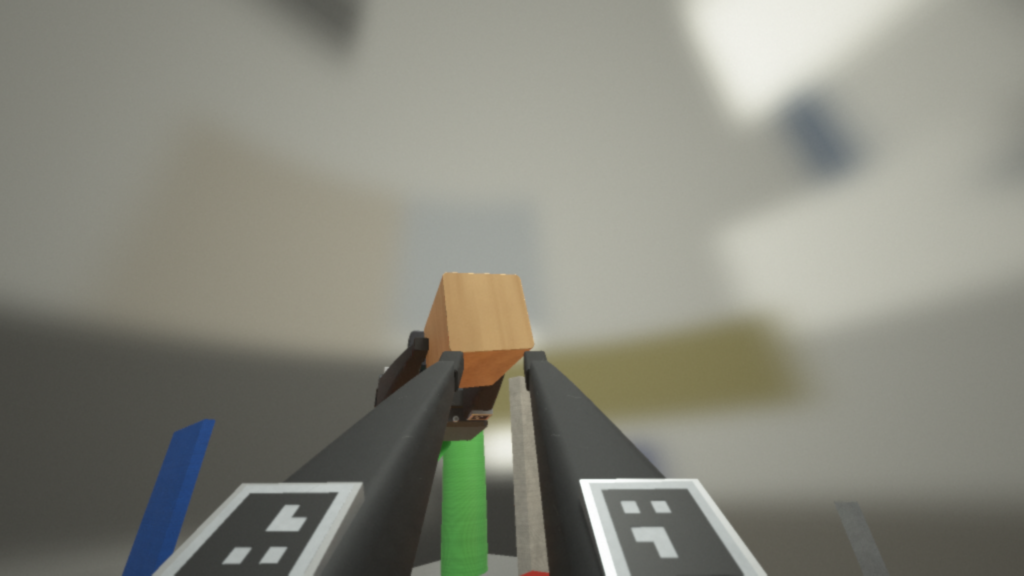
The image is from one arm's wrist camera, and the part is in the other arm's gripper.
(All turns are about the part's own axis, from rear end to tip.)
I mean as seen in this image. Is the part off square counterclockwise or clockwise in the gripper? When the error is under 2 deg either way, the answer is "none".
counterclockwise

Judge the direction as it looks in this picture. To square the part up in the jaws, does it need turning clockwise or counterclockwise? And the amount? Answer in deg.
clockwise, 7 deg

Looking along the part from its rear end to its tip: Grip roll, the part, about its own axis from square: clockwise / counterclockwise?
clockwise

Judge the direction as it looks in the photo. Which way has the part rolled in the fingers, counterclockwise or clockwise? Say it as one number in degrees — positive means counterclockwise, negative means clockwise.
7
